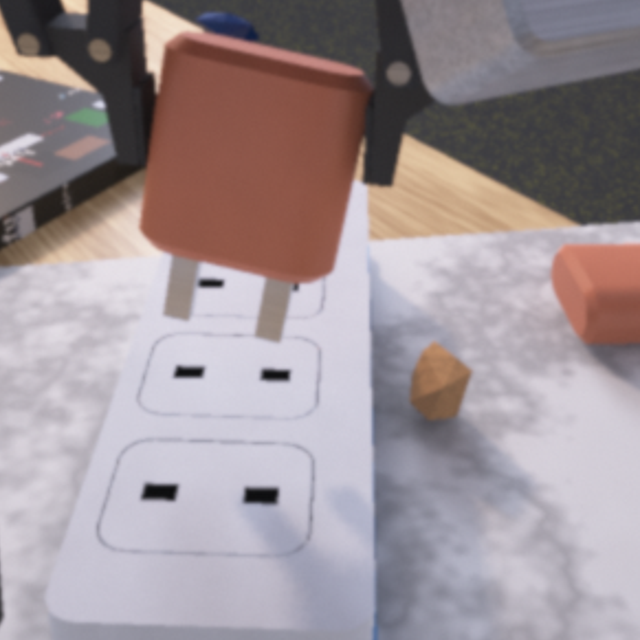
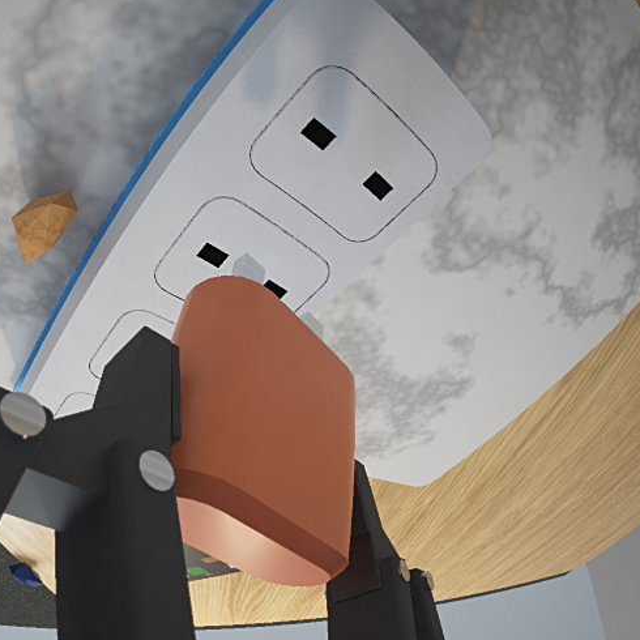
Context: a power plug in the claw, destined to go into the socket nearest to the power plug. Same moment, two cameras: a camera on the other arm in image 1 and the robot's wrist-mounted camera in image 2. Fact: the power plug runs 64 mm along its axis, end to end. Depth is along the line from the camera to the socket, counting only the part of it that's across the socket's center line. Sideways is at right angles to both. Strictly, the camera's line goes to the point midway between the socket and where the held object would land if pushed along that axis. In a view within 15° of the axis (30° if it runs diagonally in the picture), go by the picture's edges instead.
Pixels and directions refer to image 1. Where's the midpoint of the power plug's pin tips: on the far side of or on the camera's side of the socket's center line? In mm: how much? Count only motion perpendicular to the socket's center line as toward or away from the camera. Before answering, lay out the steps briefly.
Image 1: tip at (222, 327), socket at (232, 373)
Image 2: tip at (281, 293), socket at (244, 273)
Let g be the gap along the axis, d the offset away from image 1's camera, and s the offset to the right in image 1
s ≈ -1.9 mm
In image 1 it looks 10.8 mm out along the axis: 0.81 g + 0.59 d = 10.8
In image 2 it looks 7.9 mm across the axis (right is positive): -0.66 d - 0.75 s = 7.9
Solving: g = 20.5 mm, d = -9.8 mm
=> camera's side, 9.8 mm
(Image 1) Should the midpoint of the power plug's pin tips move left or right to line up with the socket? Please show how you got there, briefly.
Tip at (222, 327), socket at (232, 373)
Gap along the axis ≈ 20.5 mm
Pushed straight in, it lands at (225, 397)
Its miss has a component of 7.8 px left
Scale that way ≈ 4.01 px/mm
Offset = 7.8 / 4.01 = 1.9 mm
=> right
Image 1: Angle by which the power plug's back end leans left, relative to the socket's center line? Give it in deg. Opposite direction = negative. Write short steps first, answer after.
Tip at (222, 327)
50 mm back along its center line: (260, 119)
If it were straight, that would be at (215, 127)
The difference has a component of 45.8 px right
At about 4.73 px/mm, that's 45.8 / 4.73 = 9.7 mm
Its back end leans asin(9.7 / 50) = 11° that way, so its tip points left
=> -11
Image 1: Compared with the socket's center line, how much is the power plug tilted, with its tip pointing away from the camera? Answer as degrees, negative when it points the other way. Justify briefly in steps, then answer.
If it were straight, the power plug would be seen about 57° from end-on
It's seen about 66° from end-on
Its back end leans 66 - 57 = 9° away from the camera, so its tip points towards the camera
=> -9
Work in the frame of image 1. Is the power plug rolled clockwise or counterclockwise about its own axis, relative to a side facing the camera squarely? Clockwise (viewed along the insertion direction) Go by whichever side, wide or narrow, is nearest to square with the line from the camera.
clockwise
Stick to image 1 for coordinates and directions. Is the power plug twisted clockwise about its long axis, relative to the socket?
yes
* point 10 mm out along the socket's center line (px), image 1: (231, 341)
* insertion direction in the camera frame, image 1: [-0.03, 0.84, 0.54]
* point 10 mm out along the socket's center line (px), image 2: (248, 293)
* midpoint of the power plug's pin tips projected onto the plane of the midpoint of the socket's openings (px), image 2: (267, 250)
